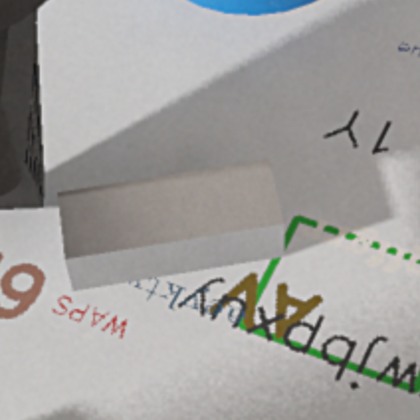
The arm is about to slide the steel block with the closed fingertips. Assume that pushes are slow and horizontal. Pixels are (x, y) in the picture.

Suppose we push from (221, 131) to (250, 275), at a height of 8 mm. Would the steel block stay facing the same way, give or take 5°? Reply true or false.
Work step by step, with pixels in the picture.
In the picture, it goes mostly down.
The center of mass is at (171, 224).
The push's line passes right of the center of mass.
Pushing down, right of the center of mass, turns it clockwise.
Answer: false
